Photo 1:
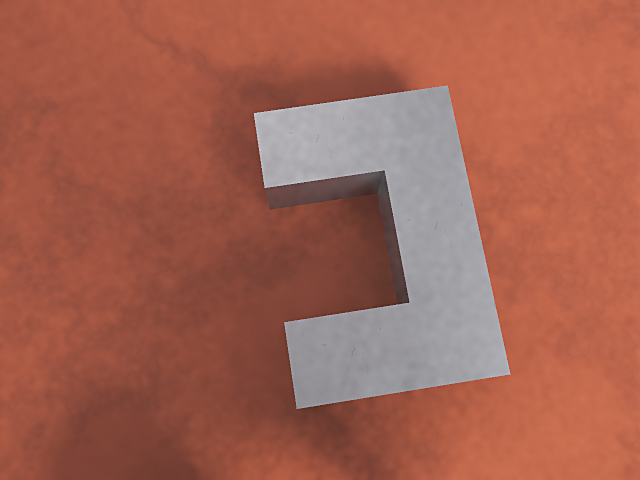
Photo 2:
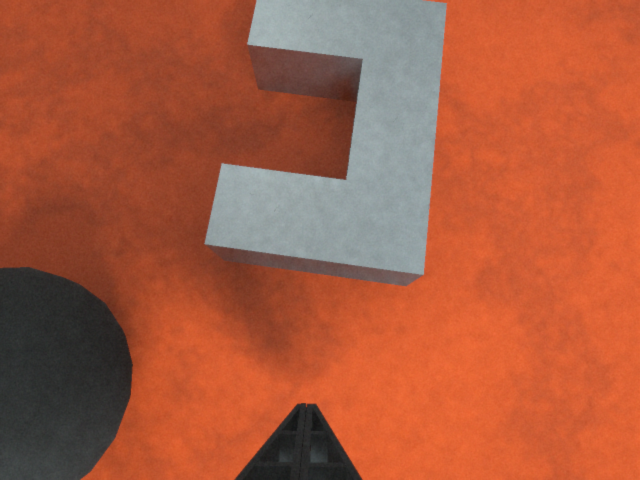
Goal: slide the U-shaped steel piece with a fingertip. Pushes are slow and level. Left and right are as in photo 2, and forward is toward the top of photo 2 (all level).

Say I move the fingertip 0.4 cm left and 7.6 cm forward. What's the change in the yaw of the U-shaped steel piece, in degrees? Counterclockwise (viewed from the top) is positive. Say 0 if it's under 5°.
-9
